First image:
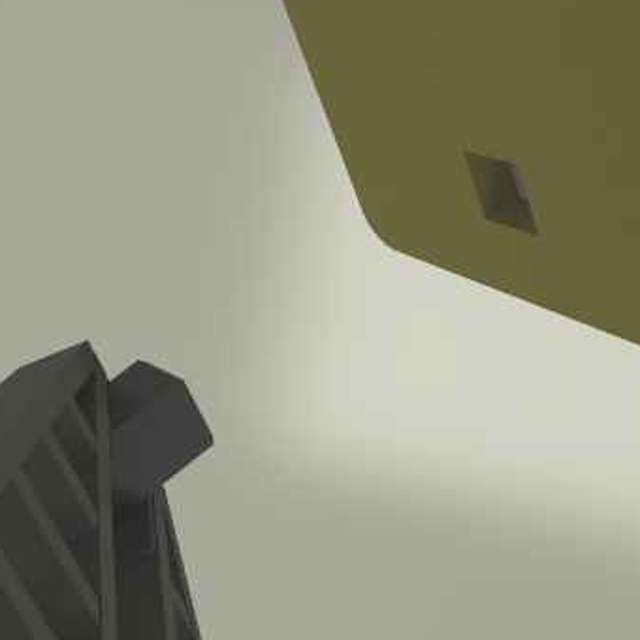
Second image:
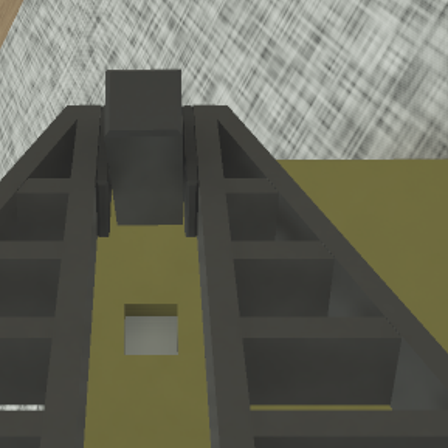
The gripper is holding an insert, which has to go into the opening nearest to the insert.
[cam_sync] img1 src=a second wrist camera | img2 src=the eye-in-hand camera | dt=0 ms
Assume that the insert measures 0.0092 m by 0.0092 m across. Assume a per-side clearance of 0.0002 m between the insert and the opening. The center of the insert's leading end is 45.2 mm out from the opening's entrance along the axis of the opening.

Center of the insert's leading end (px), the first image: (179, 398)
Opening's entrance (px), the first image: (500, 192)
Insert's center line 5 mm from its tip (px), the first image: (145, 424)
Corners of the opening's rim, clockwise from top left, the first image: (462, 150), (516, 163), (539, 236), (485, 219)
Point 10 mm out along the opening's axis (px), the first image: (432, 237)
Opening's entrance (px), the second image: (151, 328)
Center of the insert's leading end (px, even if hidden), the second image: (149, 196)
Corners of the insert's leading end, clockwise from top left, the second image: (122, 171), (177, 171), (178, 222), (121, 223)
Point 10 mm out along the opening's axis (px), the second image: (150, 305)
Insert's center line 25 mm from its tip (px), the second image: (144, 113)
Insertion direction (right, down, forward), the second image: [0.01, 0.58, 0.81]
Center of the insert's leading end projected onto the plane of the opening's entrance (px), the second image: (152, 325)
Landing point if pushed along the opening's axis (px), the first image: (496, 190)
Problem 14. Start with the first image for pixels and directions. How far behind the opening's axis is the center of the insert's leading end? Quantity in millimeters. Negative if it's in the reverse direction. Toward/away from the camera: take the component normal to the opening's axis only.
0.5
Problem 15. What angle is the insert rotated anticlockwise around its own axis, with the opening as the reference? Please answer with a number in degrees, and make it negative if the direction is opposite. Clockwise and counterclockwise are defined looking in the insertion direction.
0
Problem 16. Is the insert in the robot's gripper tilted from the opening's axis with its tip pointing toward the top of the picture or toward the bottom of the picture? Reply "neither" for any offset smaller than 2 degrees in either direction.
Up
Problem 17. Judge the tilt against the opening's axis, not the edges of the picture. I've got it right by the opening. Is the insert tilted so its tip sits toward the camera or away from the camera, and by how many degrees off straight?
Tip away from the camera, 5°
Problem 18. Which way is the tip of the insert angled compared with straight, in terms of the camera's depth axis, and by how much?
Away from the camera, 5°
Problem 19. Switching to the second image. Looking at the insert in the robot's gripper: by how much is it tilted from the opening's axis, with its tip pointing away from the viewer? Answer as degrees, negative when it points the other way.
7
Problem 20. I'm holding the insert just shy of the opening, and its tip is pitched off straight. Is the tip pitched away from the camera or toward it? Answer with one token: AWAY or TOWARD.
AWAY
